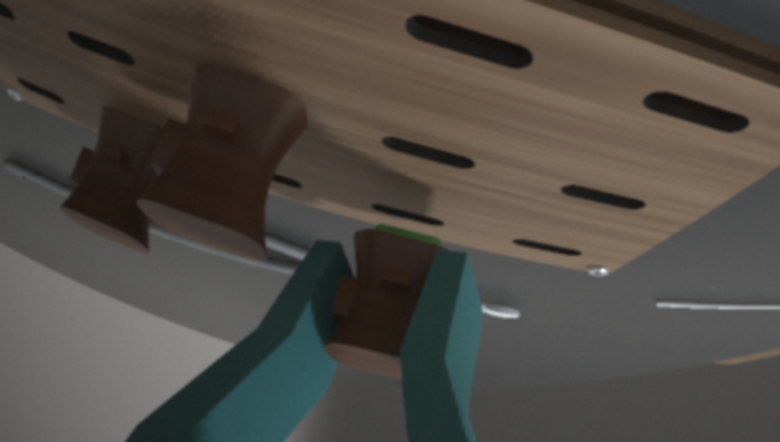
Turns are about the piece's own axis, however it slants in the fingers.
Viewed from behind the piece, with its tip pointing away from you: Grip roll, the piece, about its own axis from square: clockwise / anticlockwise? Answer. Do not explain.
clockwise
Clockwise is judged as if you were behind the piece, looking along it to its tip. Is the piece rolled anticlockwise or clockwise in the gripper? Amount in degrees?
clockwise, 22°
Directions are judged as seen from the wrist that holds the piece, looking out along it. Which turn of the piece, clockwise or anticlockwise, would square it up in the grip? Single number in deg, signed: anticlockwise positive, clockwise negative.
22
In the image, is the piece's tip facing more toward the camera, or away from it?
away
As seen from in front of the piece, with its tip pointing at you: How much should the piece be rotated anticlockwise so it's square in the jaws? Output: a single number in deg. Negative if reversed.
-22
